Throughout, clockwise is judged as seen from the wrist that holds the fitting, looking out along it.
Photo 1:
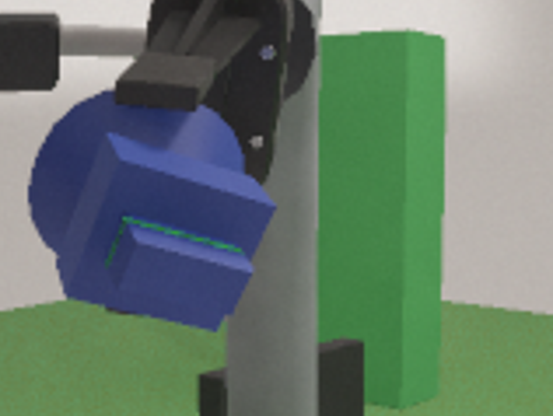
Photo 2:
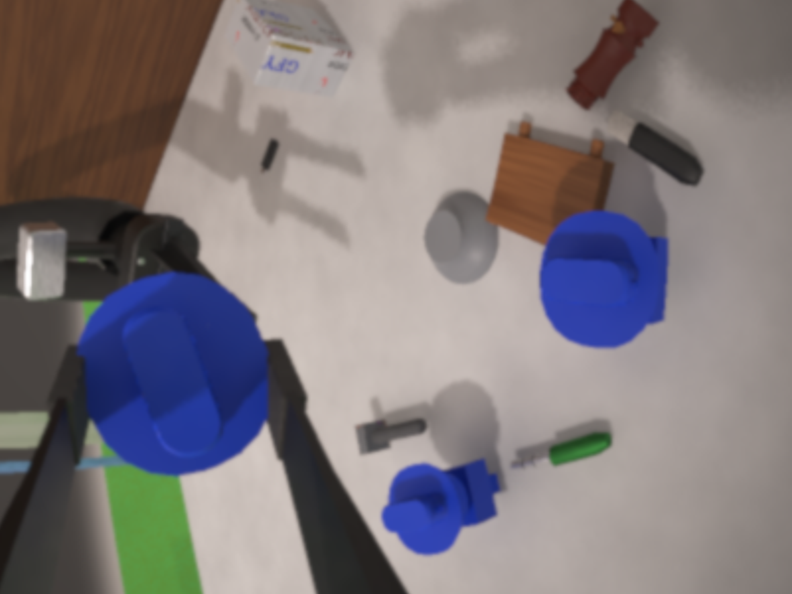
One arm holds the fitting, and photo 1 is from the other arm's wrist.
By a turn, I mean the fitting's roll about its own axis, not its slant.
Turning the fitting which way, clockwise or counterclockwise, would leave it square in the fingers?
Clockwise

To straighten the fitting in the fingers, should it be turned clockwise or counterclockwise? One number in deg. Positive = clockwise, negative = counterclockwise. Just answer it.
19
